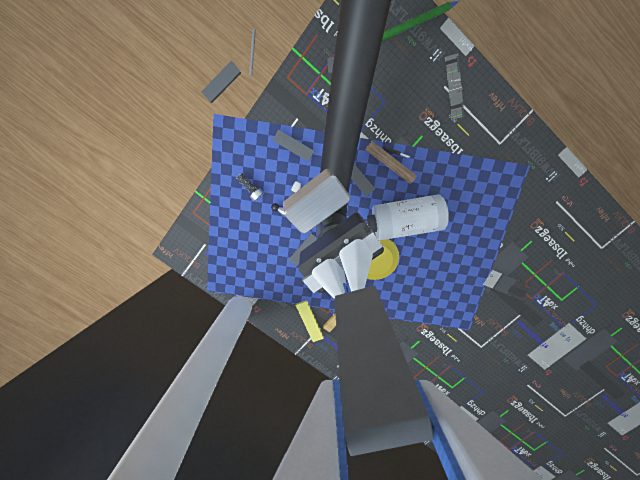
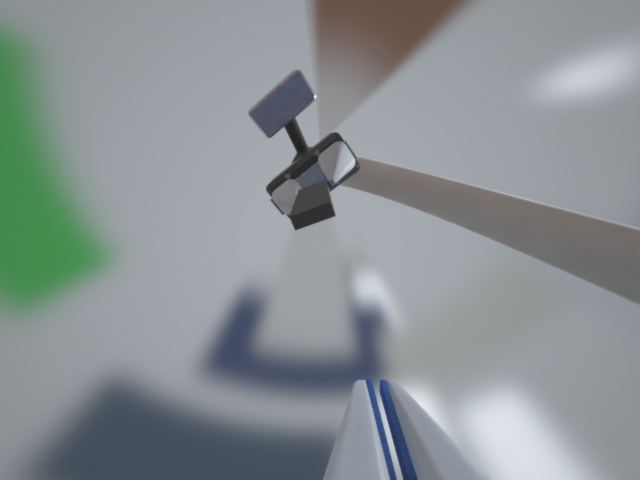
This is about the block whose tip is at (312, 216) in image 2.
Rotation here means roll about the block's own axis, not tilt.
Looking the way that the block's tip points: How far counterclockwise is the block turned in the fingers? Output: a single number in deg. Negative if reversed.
17
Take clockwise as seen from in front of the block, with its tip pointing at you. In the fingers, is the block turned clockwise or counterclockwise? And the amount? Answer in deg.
clockwise, 17 degrees
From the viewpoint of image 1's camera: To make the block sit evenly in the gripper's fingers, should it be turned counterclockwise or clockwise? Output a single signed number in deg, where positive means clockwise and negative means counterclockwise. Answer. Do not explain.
17
